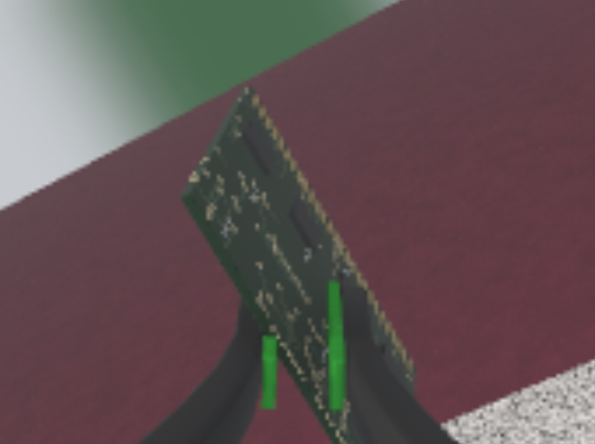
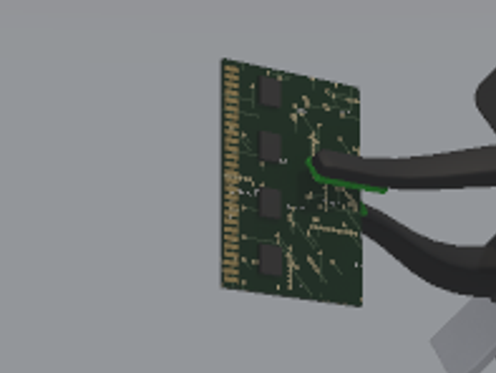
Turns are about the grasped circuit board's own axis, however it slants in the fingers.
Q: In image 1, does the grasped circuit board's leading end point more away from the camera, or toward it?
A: away
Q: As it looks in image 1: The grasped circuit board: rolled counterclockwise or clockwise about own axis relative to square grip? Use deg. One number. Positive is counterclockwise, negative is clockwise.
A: 31
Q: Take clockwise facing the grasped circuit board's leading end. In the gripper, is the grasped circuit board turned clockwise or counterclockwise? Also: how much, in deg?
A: 31° clockwise
